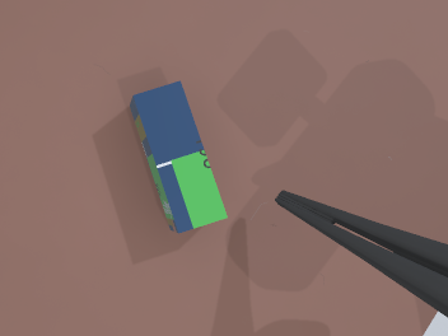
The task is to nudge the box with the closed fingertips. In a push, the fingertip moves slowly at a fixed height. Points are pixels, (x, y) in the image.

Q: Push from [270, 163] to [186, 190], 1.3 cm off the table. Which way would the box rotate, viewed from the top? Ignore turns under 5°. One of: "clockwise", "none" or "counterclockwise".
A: clockwise
